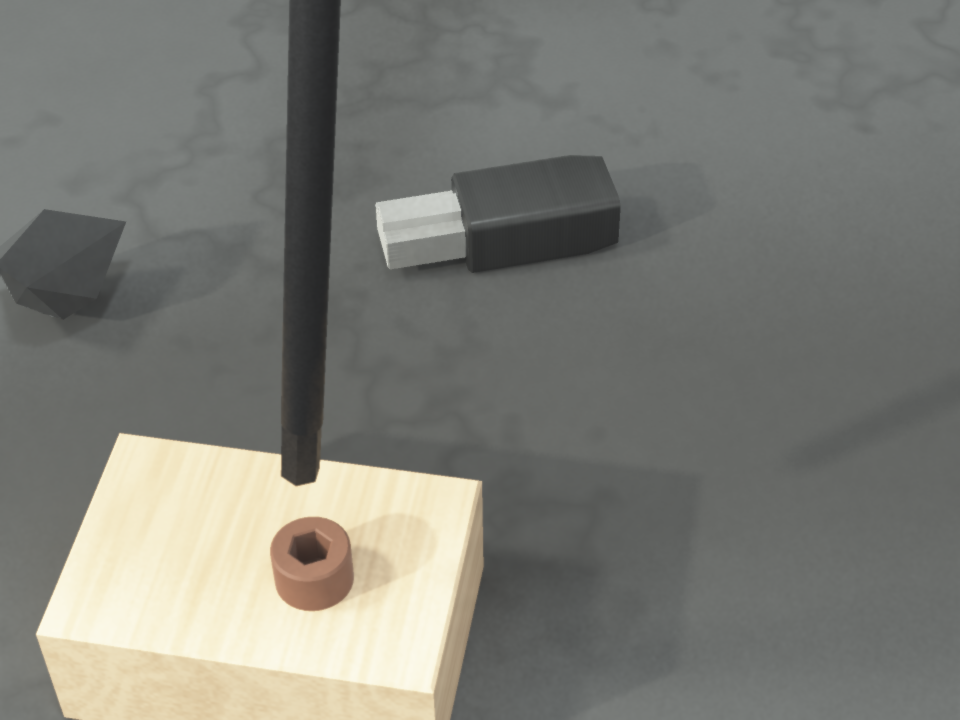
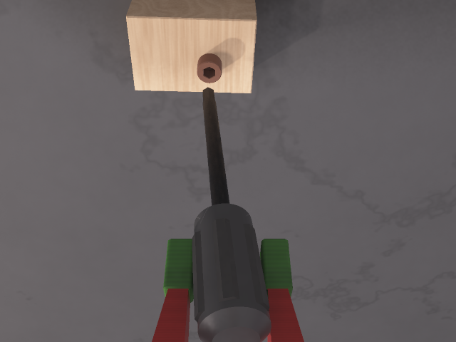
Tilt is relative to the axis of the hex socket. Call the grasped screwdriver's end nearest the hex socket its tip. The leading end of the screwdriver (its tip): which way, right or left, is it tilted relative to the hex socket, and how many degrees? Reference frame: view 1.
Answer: Left, 7°

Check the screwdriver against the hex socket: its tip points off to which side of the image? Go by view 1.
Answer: Left

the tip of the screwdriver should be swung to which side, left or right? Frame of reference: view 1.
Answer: right

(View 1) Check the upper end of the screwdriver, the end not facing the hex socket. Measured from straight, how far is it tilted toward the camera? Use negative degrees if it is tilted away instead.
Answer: -4°

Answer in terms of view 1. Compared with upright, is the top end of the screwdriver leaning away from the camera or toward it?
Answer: away

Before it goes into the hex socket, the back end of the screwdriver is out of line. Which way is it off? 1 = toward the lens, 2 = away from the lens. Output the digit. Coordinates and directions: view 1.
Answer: 2
